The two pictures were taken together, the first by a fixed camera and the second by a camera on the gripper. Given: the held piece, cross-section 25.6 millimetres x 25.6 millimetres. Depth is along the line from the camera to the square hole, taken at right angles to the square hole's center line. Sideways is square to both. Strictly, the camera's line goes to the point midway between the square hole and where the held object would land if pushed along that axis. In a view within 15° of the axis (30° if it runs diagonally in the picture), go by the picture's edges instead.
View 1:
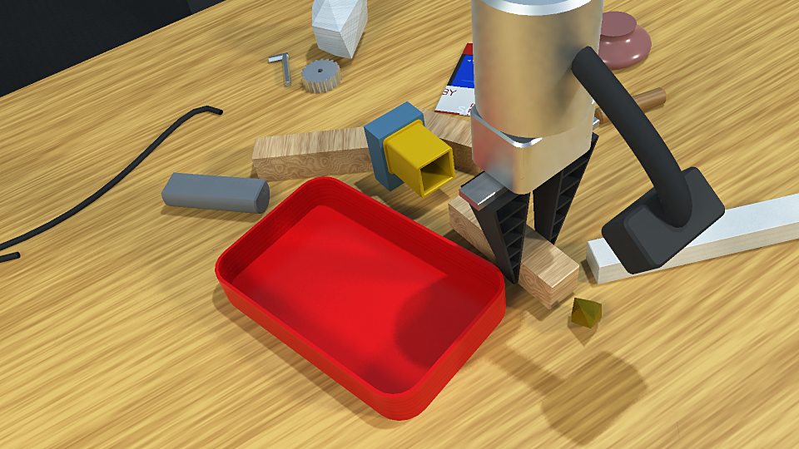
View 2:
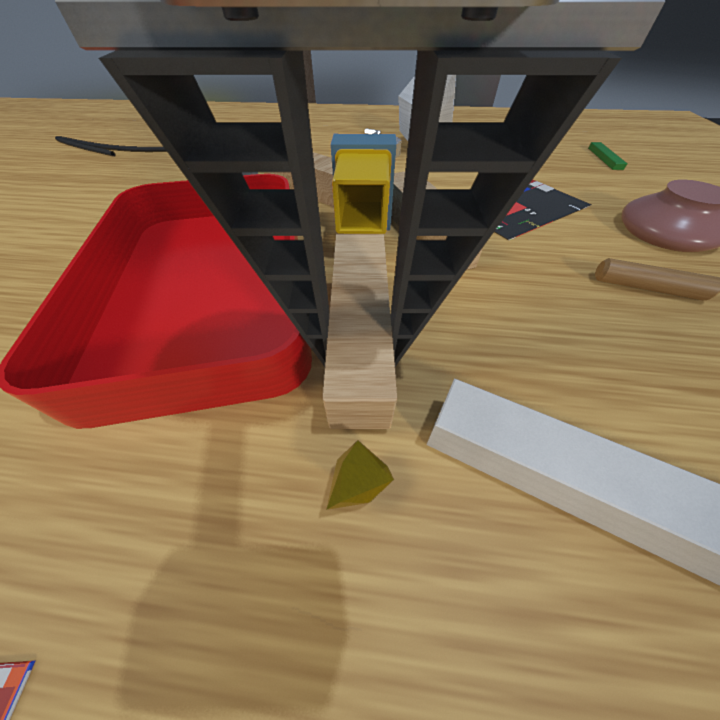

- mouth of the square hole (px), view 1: (437, 173)
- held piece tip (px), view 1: (461, 204)
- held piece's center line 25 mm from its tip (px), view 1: (485, 223)
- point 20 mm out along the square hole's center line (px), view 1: (454, 187)
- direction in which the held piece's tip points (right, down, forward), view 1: [-0.62, -0.55, 0.56]
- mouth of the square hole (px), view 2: (360, 208)
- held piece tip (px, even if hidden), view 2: (359, 254)
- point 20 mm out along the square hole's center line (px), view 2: (359, 226)
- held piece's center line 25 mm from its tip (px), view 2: (359, 283)
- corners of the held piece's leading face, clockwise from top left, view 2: (337, 235), (382, 235), (379, 271), (340, 271)
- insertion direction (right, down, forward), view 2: [0.04, -0.79, 0.61]
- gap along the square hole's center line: 26.6 mm
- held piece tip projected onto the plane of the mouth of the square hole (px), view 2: (361, 230)
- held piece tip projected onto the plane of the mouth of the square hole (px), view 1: (439, 185)

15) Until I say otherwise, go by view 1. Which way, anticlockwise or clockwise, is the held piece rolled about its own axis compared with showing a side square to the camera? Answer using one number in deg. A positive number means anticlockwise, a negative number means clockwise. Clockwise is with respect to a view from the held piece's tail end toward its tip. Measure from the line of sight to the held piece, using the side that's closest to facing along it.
-29

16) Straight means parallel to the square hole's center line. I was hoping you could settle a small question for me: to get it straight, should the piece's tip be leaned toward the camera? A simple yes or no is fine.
No

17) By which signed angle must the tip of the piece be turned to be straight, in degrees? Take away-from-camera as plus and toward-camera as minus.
+3°

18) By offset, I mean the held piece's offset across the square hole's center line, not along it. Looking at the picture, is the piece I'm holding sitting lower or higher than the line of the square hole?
lower

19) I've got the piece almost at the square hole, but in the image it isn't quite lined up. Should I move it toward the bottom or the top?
top

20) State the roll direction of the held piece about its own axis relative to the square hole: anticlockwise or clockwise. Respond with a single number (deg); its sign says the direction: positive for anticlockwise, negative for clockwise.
-1

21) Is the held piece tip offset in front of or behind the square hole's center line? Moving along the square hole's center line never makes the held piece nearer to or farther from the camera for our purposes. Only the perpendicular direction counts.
behind

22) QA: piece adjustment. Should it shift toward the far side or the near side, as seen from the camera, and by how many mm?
Near side, 11.9 mm

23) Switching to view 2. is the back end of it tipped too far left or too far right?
right

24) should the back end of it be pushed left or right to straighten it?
left

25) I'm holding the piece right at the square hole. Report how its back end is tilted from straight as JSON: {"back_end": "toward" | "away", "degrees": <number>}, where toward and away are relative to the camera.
{"back_end": "away", "degrees": 2}

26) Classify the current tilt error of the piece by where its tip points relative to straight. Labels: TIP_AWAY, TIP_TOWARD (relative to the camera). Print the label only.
TIP_TOWARD
